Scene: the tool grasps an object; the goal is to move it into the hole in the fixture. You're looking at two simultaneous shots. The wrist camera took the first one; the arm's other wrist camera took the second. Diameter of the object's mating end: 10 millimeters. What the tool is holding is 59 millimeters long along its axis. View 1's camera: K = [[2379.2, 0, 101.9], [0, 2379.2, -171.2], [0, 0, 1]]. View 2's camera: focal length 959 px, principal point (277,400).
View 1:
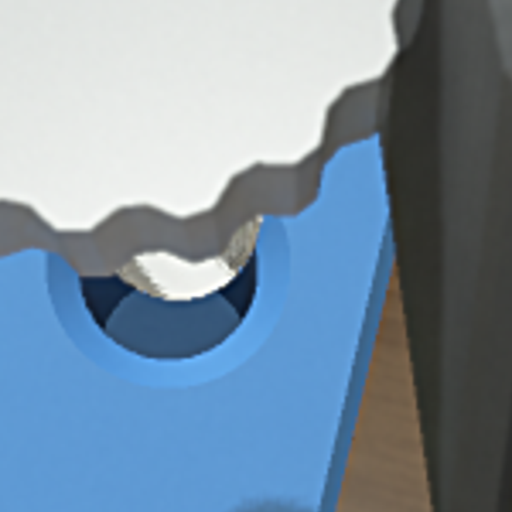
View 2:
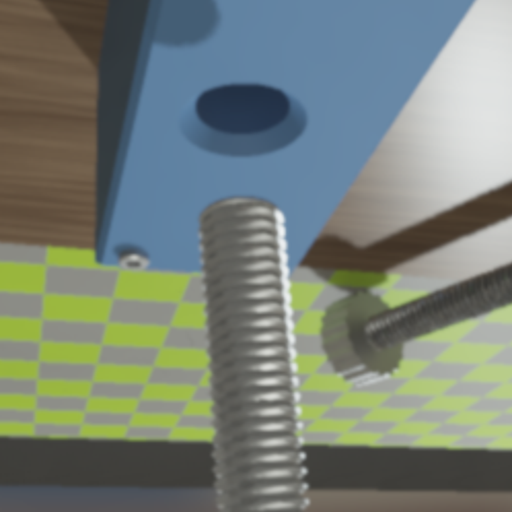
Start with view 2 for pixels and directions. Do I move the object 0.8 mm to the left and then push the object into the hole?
No. That move goes the wrong way. Swing the object's tail end 2 deg to the left, pivoting on its tip. Move the object 0.8 mm to the right. Then push it straight in.
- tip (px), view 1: (177,217)
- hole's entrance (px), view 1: (167,263)
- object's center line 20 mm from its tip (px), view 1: (157,140)
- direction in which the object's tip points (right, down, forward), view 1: [0.08, 0.35, 0.93]
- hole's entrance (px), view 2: (243,122)
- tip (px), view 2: (239,215)
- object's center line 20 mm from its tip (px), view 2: (252,377)
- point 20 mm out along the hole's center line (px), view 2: (248,276)
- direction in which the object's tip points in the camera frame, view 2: [-0.08, -0.95, 0.31]
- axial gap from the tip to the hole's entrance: 12.3 mm
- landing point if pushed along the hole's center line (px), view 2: (236,123)
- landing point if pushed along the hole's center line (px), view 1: (180,259)
